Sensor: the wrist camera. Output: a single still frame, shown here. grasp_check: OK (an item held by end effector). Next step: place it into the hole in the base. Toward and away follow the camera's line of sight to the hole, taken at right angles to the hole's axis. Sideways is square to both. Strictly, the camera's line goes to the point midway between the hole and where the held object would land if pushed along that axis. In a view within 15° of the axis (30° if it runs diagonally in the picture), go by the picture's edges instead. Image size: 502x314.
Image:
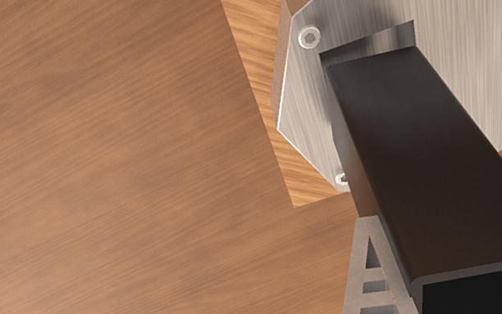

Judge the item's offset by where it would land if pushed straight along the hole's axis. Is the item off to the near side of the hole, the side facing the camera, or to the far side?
far
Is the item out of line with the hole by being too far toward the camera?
No
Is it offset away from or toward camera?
Away
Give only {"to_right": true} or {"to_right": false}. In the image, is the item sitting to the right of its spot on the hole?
{"to_right": false}
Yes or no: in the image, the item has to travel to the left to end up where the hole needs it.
No
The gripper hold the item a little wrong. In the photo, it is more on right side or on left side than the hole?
Left side
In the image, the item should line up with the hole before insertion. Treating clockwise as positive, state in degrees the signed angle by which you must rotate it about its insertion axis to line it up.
-6.6°
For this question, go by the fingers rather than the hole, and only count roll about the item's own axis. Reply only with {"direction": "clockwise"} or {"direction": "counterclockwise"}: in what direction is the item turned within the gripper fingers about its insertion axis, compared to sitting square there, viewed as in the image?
{"direction": "counterclockwise"}
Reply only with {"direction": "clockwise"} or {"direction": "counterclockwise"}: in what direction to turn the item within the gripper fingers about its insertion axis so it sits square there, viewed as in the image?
{"direction": "clockwise"}
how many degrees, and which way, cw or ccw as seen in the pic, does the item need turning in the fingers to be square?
6.7° cw
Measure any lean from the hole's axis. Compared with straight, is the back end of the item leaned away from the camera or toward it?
Toward the camera
